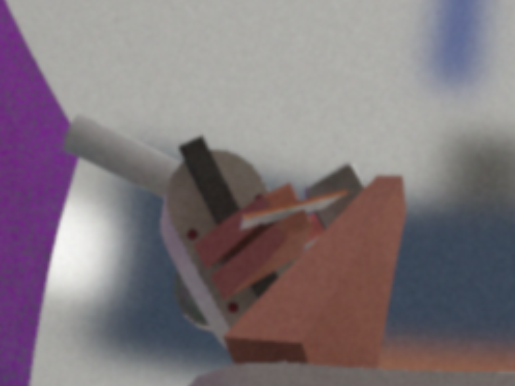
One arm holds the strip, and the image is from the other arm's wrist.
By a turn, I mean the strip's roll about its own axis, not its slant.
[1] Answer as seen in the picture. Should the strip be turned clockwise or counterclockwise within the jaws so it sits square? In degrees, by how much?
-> Counterclockwise, 14°

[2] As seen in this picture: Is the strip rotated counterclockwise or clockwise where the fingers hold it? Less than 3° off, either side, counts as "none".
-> Clockwise
